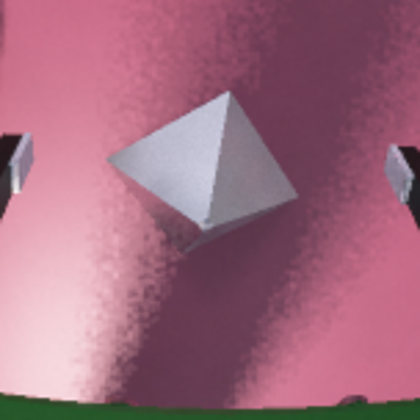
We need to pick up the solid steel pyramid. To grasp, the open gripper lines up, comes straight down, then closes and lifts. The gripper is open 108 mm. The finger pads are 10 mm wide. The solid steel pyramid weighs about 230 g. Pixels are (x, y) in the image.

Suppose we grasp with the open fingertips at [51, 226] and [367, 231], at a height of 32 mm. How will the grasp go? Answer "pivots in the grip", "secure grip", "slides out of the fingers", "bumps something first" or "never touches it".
never touches it
